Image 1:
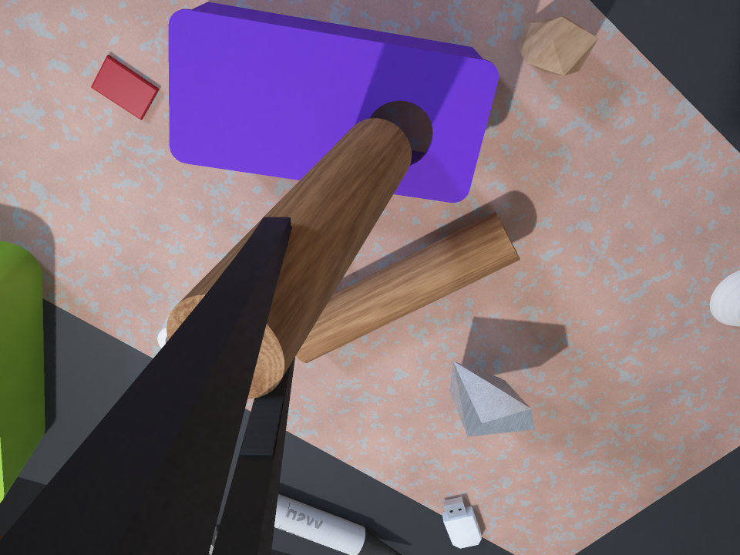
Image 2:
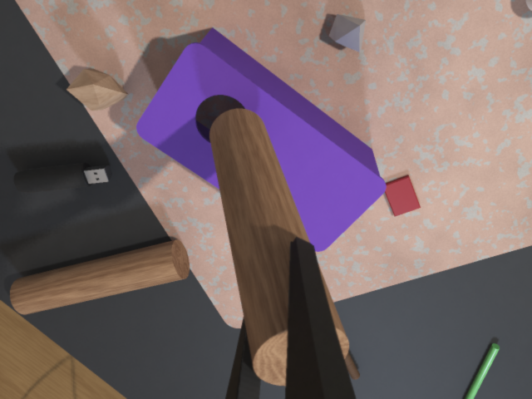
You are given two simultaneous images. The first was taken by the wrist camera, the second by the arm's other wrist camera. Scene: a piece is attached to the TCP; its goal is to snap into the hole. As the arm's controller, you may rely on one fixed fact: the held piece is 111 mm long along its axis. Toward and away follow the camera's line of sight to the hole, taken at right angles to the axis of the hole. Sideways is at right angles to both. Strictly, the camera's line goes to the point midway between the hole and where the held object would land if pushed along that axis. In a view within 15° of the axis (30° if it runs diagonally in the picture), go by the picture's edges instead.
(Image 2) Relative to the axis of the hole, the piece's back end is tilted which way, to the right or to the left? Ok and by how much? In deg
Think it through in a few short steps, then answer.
Tip at x=237, y=134
50 mm back along its center line: x=258, y=205
If it were straight, that would be at x=220, y=192
The difference has a component of 40.3 px to the right
At about 2.97 px/mm, that's 40.3 / 2.97 = 13.6 mm
Its back end leans asin(13.6 / 50) = 16° that way, so its tip points to the left
Answer: 16° right
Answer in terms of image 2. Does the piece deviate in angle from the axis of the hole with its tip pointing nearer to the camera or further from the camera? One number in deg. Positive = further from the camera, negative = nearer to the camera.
-1
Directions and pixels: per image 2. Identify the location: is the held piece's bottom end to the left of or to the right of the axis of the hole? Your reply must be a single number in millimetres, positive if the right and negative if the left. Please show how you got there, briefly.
Tip at x=237, y=134, hole at x=222, y=121
Gap along the axis ≈ 11.4 mm
Pushed straight in, it lands at x=240, y=124
Its miss has a component of 18.8 px to the right
Scale that way ≈ 2.29 px/mm
Offset = 18.8 / 2.29 = 8.2 mm
Answer: 8.2
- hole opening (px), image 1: x=399, y=135
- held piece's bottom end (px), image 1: x=377, y=153
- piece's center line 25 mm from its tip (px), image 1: x=356, y=180
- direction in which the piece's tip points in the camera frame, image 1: [0.27, -0.50, 0.82]
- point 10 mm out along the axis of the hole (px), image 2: x=218, y=129
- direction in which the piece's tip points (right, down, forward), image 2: [-0.19, -0.59, 0.78]
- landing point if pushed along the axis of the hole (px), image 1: x=376, y=142
